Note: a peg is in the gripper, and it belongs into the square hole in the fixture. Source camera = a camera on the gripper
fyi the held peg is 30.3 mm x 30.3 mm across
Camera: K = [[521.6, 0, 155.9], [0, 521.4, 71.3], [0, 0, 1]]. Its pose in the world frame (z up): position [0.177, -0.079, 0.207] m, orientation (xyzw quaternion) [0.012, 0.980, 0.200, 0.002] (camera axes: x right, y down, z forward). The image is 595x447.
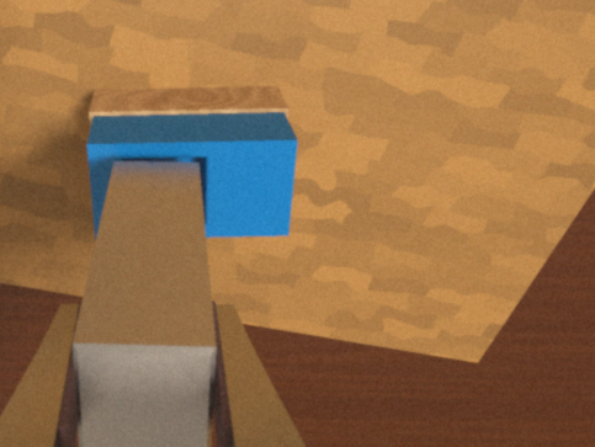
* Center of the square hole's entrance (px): (165, 193)
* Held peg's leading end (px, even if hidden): (156, 196)
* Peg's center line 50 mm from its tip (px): (150, 295)
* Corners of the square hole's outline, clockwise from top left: (123, 159), (206, 157), (205, 224), (127, 226)
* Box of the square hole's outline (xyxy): [123, 157, 206, 226]
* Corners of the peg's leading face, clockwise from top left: (117, 162), (195, 163), (193, 230), (119, 228)
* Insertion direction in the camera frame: [0.00, -0.39, 0.92]
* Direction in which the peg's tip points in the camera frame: [0.03, -0.32, 0.95]
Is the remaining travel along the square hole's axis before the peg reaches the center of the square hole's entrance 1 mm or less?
No
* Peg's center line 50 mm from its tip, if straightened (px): (156, 306)
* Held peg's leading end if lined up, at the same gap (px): (166, 201)
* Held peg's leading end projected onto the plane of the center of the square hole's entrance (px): (156, 188)
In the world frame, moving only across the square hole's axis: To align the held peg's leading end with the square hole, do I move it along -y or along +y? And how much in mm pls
+y, 2.3 mm
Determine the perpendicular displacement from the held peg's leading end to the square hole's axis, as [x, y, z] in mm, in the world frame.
[-3.6, 2.3, 0.0]
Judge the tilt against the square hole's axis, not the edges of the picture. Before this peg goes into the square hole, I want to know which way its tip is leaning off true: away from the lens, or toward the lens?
Away from the lens
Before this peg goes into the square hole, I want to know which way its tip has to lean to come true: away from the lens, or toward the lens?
Toward the lens
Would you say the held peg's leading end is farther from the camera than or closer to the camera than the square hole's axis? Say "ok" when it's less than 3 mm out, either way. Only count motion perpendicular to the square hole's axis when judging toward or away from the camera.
ok
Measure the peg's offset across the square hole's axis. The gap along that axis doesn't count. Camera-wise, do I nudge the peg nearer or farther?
farther
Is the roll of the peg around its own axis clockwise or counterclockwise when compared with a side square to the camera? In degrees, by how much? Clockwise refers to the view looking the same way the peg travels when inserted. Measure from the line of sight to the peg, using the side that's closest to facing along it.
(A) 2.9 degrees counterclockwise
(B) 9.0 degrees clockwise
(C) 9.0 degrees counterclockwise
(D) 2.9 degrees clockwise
A
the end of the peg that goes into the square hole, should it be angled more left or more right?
left
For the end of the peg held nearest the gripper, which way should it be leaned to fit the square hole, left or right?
right
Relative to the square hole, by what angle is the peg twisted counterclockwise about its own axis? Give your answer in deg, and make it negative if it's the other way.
-1.4
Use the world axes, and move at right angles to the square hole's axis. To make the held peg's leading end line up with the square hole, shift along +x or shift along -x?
-x
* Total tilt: 5.0 degrees
